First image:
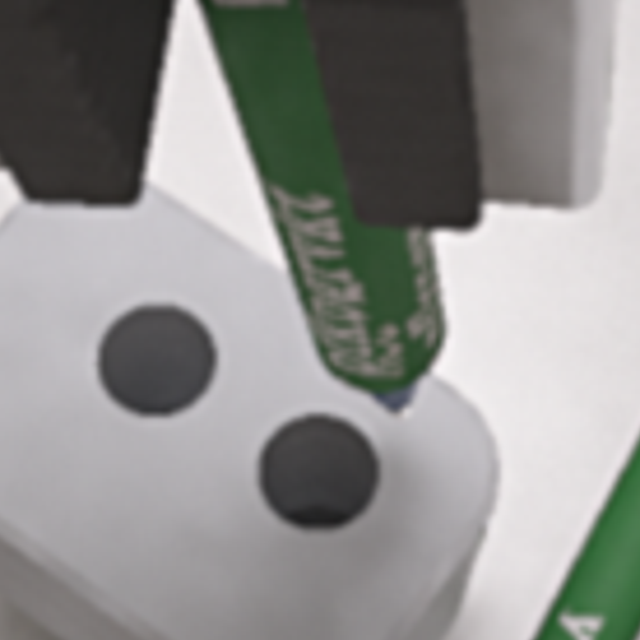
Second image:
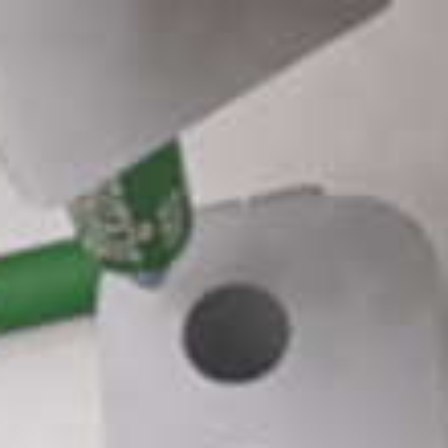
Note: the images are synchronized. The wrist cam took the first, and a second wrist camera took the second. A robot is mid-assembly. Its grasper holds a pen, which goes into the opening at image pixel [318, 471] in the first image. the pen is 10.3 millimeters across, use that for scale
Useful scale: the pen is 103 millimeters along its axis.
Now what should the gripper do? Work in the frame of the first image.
Tilt the pen's rear end 7° right, pivoting on its leading end. Shift the pen 6.7 mm left and 4.4 mm toward the camera. Then push it straight in.
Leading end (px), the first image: [400, 414]
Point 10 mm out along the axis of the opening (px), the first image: [319, 438]
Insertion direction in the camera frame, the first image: [-0.06, 0.21, 0.98]
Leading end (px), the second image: [154, 291]
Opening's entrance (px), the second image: [235, 333]
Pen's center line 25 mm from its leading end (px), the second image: [130, 205]
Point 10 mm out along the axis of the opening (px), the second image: [223, 296]
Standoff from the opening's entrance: 4.7 mm
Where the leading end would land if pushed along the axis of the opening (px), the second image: [162, 309]
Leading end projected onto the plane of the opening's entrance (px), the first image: [398, 430]
